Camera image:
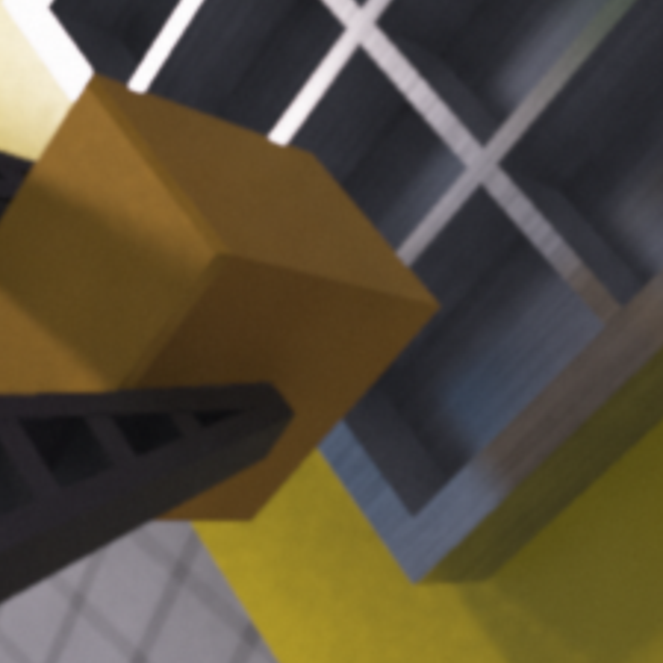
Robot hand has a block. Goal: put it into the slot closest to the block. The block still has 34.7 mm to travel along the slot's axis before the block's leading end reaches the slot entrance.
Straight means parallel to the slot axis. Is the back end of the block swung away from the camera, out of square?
No

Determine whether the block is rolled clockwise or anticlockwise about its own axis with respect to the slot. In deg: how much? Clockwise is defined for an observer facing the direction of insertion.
Anticlockwise, 0.9°

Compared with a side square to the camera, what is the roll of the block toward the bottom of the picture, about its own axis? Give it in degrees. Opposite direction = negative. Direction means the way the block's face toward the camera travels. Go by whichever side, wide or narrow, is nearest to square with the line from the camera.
35.4

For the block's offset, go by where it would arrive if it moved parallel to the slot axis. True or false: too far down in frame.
True

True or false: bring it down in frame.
False

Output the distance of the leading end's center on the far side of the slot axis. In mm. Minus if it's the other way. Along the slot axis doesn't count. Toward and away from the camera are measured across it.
1.4

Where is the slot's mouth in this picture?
(446, 354)

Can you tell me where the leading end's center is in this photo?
(285, 343)

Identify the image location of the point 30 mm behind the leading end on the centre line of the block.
(118, 314)

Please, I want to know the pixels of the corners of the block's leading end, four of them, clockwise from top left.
(315, 165), (435, 307), (256, 511), (159, 373)

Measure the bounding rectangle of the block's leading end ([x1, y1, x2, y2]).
[159, 165, 435, 511]

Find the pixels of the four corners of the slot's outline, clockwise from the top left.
(480, 181), (605, 326), (413, 518), (312, 378)

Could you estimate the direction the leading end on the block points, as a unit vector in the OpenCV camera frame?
[0.65, -0.06, 0.75]

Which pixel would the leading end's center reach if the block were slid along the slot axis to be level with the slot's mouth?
(434, 370)
